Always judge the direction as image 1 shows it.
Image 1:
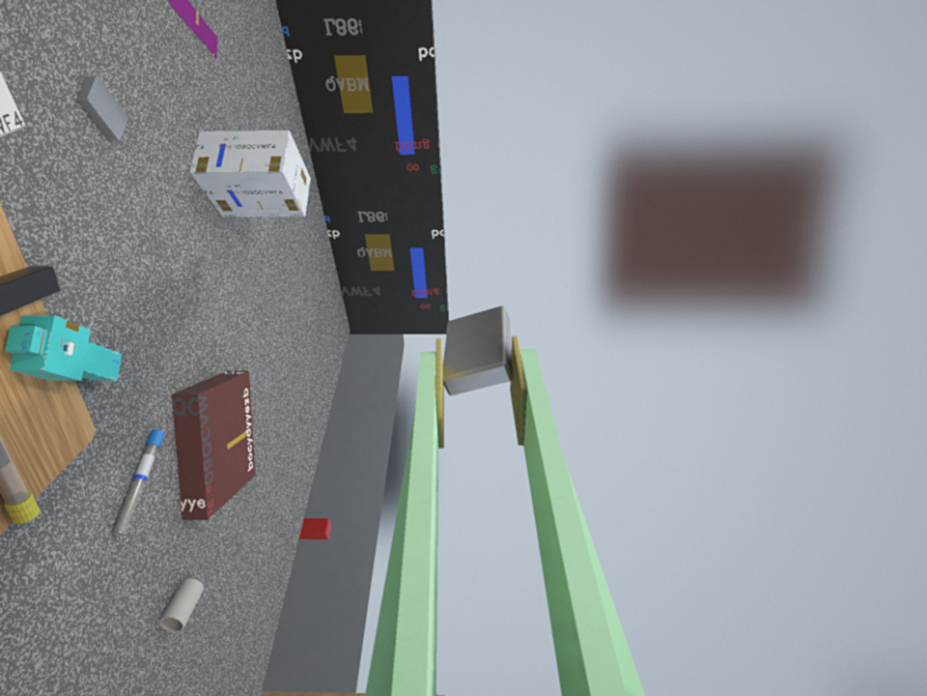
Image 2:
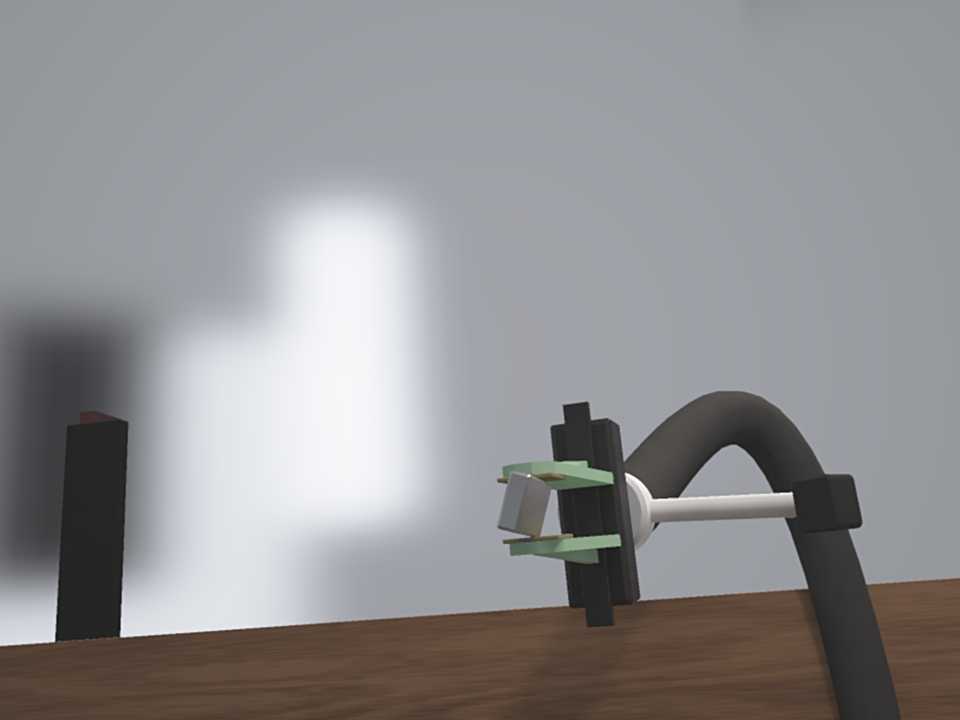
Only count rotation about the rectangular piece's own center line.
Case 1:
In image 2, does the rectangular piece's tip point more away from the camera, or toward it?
Toward
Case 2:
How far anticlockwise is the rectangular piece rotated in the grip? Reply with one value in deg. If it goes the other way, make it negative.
19
